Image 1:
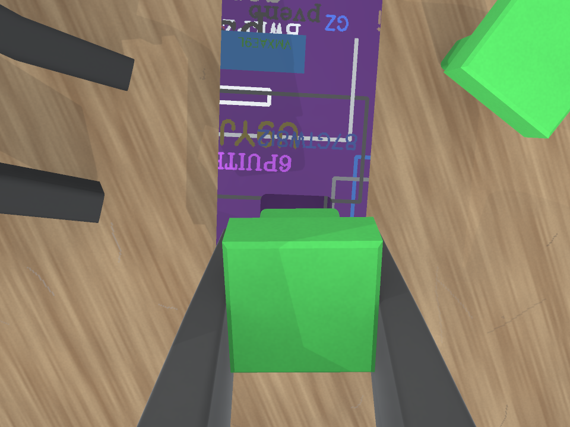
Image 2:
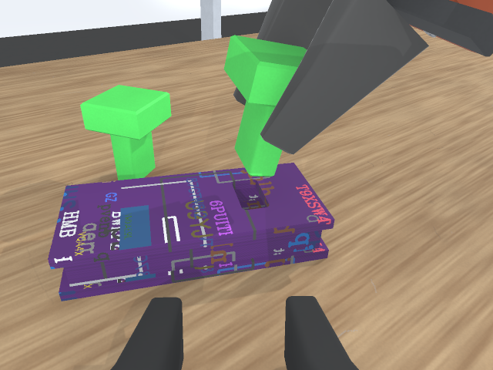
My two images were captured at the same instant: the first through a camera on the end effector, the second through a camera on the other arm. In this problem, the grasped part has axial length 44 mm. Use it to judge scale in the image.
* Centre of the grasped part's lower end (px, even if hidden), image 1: [299, 225]
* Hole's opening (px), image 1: [295, 213]
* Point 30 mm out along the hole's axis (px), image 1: [304, 234]
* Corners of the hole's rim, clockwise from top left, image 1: [260, 193], [332, 196], [330, 233], [259, 230]
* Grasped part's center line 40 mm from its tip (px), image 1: [302, 301]
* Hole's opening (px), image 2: [249, 193]
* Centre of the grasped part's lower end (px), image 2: [253, 163]
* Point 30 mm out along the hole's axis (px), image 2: [252, 127]
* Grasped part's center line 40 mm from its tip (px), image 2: [280, 65]
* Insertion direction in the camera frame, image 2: [-0.03, 0.84, 0.54]
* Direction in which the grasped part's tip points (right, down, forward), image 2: [-0.23, 0.82, 0.53]
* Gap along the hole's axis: 14.5 mm
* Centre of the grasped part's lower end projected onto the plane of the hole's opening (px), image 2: [251, 193]
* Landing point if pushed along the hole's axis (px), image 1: [295, 216]

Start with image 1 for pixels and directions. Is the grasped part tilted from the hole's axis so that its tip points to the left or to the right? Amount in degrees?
Right, 4 deg

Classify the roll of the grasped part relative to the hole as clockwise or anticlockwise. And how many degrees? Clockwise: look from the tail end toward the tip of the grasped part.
Anticlockwise, 4 deg

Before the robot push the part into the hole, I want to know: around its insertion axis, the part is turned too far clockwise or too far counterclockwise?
Too far counterclockwise

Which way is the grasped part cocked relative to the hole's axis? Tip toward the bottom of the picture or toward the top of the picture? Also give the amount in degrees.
Up, 11 deg

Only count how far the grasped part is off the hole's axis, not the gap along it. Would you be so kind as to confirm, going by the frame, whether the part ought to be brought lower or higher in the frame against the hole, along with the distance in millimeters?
Higher, 0.8 mm

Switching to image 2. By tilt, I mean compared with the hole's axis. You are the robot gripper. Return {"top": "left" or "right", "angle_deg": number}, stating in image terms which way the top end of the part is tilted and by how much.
{"top": "right", "angle_deg": 12}

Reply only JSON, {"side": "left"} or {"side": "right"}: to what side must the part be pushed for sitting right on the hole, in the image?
{"side": "left"}

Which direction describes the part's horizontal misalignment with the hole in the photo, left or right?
Right
